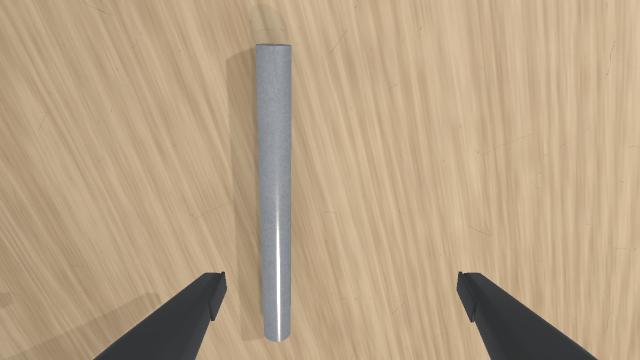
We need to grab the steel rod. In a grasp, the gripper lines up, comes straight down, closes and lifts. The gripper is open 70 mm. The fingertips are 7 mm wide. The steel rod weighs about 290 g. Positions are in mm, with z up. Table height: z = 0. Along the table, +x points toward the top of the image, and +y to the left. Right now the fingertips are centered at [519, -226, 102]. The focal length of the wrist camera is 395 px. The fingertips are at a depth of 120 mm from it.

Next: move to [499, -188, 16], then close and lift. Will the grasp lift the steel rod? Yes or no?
No

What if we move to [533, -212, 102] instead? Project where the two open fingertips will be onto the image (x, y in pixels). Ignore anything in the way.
[175, 240] and [414, 239]

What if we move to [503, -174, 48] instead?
[146, 235] and [299, 234]
